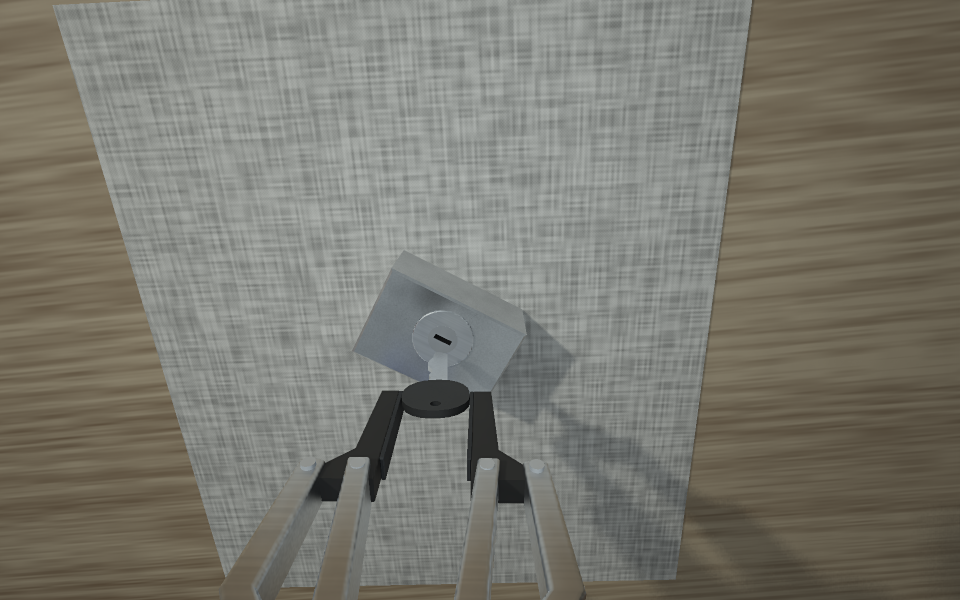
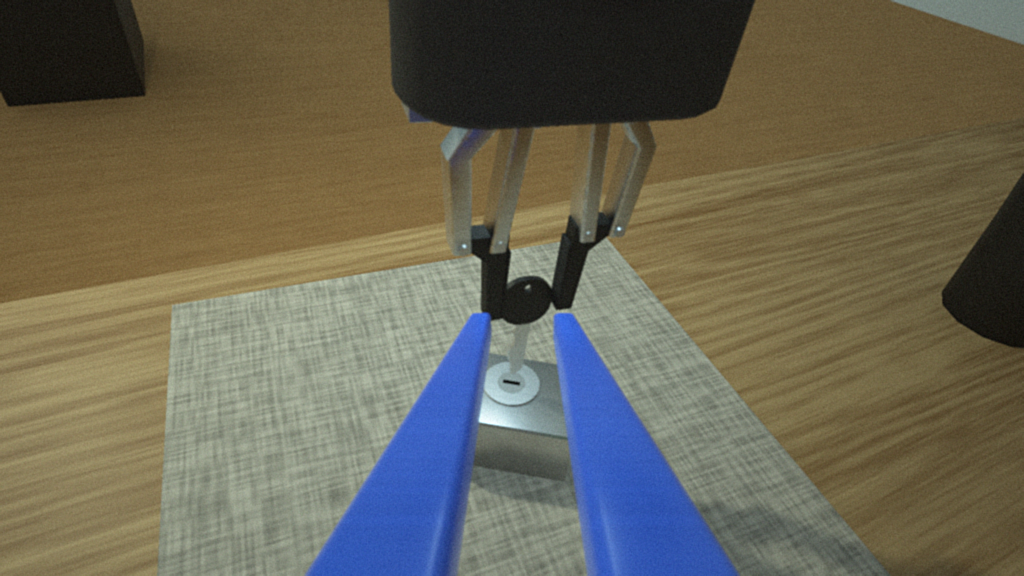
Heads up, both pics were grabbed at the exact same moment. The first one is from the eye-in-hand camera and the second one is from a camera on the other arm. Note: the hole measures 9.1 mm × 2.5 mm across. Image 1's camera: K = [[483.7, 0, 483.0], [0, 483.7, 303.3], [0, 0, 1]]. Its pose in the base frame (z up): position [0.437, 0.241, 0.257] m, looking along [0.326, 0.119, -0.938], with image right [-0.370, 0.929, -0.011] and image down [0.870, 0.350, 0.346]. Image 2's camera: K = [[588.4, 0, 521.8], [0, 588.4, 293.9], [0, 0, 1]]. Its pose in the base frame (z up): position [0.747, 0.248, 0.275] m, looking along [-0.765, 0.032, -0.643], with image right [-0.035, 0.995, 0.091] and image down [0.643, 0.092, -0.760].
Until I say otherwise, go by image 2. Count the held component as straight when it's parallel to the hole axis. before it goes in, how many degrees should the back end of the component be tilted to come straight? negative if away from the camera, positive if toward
+6°
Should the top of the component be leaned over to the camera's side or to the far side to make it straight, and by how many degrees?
To the camera's side, 6 degrees.
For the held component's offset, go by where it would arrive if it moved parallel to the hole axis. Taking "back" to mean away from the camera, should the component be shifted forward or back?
back
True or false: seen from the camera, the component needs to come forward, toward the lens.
False
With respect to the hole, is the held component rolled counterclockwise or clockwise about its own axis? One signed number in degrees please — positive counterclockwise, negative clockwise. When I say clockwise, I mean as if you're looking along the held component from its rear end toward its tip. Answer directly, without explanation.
27
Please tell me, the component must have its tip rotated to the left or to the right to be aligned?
To the right.
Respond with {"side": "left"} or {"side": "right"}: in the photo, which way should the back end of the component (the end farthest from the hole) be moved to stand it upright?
{"side": "left"}
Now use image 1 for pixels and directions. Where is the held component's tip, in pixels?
(438, 354)
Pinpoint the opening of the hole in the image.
(442, 339)
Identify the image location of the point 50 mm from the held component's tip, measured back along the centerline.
(435, 403)
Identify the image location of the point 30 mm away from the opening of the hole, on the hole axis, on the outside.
(436, 368)
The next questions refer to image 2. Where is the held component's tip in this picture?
(512, 372)
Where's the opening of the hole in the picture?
(511, 382)
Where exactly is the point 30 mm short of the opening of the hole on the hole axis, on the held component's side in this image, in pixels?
(516, 342)
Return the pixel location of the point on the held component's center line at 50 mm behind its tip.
(526, 292)
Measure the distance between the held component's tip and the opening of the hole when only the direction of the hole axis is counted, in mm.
11.2 mm
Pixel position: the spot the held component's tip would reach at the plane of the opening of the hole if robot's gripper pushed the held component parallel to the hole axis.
(510, 386)
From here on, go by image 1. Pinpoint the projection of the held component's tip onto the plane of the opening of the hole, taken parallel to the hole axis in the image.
(440, 344)
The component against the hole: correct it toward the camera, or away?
toward the camera
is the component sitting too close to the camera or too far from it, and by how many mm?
too far from the camera, 2.7 mm
